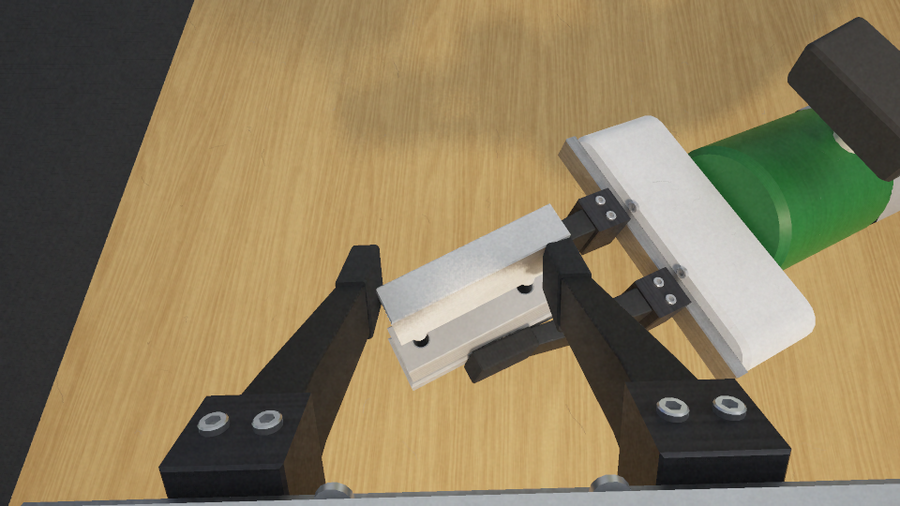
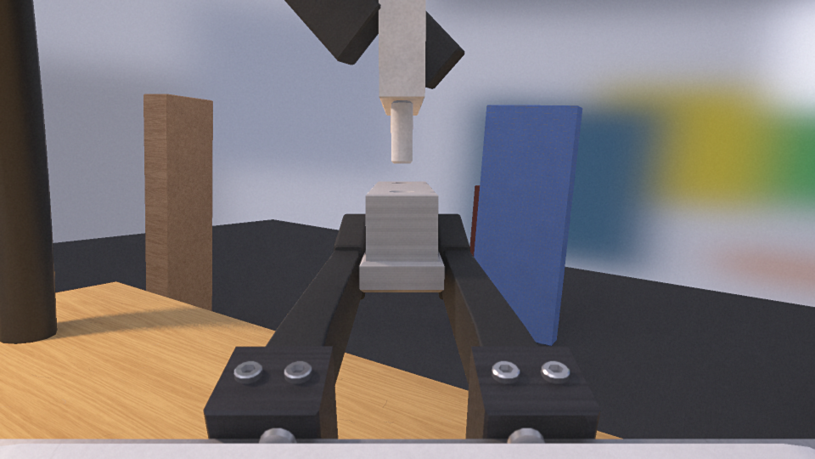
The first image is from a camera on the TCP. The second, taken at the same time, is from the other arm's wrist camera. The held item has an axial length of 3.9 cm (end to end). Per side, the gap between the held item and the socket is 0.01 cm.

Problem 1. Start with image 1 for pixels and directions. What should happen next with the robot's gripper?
It's lined up and straight, so push it straight in.
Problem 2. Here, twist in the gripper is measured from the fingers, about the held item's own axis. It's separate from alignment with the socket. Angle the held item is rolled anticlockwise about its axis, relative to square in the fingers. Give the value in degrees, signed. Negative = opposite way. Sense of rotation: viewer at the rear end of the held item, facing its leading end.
26
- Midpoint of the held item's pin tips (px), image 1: [473, 305]
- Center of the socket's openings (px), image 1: [473, 311]
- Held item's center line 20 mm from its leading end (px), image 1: [473, 285]
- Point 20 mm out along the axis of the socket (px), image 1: [473, 292]
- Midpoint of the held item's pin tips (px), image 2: [401, 162]
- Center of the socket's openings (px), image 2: [401, 186]
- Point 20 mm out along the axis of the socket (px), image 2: [401, 117]
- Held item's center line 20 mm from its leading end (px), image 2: [402, 91]
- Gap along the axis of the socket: 7.1 mm
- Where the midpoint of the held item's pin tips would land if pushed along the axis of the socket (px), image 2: [401, 186]
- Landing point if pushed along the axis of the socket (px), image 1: [473, 311]
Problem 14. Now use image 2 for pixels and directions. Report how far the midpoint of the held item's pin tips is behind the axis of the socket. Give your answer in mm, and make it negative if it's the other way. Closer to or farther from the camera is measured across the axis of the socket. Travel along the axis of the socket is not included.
0.1
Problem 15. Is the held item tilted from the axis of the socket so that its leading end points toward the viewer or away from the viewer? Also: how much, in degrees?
0°
